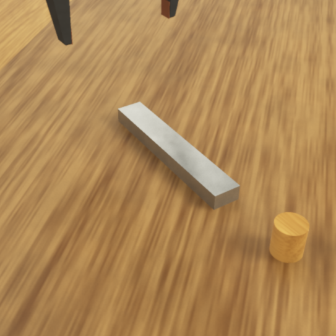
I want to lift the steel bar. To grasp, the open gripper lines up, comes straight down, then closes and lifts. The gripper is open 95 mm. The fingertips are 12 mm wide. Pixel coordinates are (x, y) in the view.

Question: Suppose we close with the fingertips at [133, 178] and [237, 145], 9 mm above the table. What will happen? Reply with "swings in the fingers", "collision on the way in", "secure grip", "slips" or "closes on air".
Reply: secure grip
